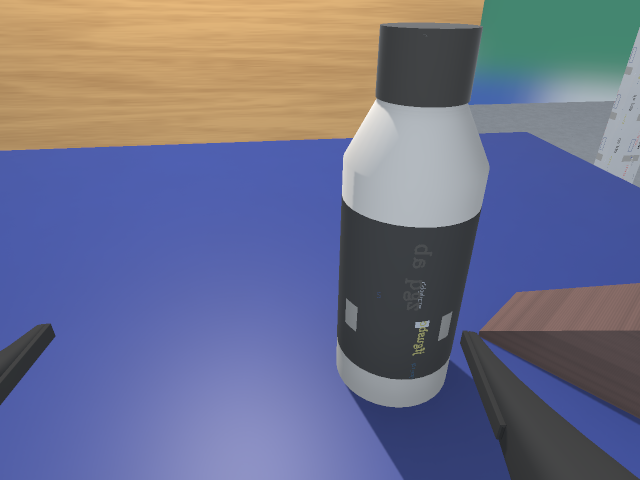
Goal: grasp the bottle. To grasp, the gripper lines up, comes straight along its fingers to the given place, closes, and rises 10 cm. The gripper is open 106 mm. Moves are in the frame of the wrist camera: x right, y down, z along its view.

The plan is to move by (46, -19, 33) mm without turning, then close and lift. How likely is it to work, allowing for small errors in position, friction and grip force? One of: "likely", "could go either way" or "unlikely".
could go either way

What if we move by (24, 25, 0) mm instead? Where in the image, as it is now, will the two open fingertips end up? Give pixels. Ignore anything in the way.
(146, 423) and (554, 431)

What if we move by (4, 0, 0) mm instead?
(67, 330) and (475, 337)
